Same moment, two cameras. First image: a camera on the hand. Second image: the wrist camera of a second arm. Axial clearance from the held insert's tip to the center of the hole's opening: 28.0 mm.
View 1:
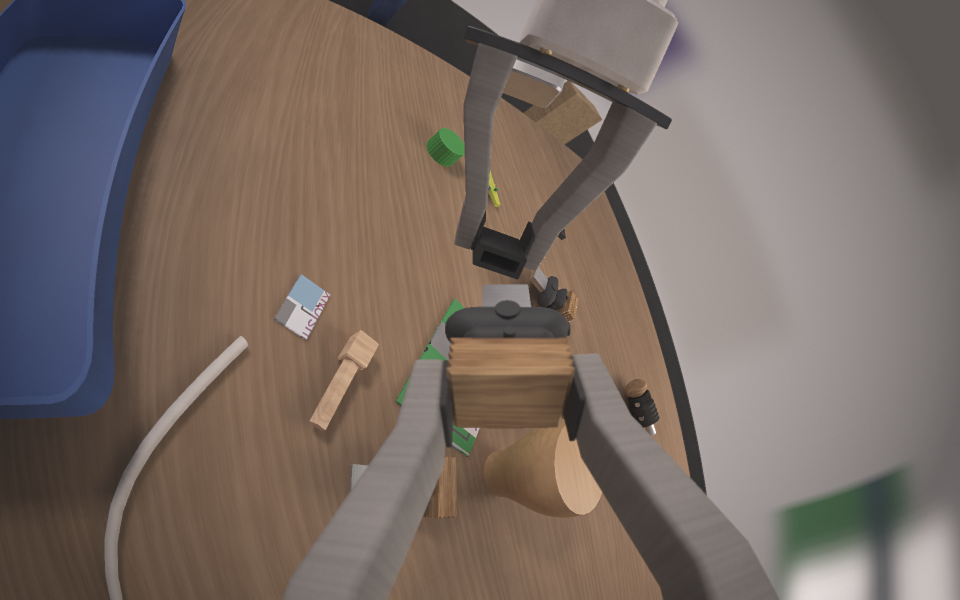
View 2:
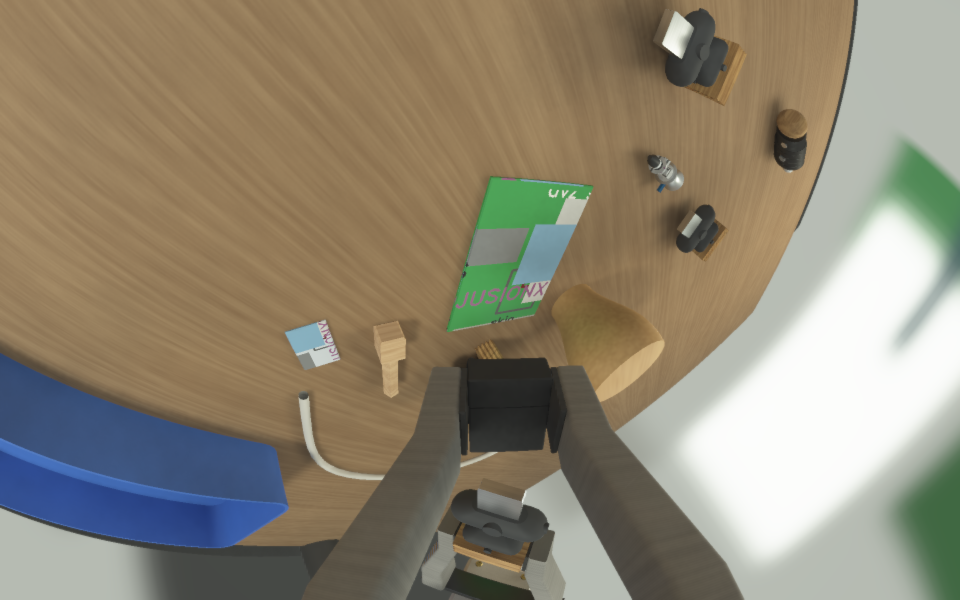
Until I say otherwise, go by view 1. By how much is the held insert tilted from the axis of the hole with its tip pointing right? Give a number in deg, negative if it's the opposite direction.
+5

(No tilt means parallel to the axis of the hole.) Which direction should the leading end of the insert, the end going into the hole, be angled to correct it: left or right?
left

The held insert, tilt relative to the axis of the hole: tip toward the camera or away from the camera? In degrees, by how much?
toward, 6°

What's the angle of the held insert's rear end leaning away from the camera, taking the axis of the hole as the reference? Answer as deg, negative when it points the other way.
+6

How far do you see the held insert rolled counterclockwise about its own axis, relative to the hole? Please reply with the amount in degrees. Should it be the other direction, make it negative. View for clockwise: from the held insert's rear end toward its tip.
+22

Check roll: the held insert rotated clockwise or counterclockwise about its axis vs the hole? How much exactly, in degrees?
counterclockwise, 22°
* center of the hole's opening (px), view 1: (499, 261)
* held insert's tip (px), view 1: (505, 289)
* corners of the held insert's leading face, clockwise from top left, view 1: (484, 284), (526, 284), (526, 295), (484, 295)
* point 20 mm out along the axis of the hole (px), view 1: (503, 280)
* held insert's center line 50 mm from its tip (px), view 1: (508, 388)
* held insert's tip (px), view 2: (502, 489)
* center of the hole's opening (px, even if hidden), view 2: (505, 439)
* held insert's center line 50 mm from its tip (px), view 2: (495, 536)
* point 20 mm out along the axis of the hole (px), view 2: (503, 476)
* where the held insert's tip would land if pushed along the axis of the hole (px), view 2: (505, 439)
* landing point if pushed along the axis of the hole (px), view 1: (499, 261)

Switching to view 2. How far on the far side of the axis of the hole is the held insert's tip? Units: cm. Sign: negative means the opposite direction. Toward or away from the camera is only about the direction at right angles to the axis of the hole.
0.00
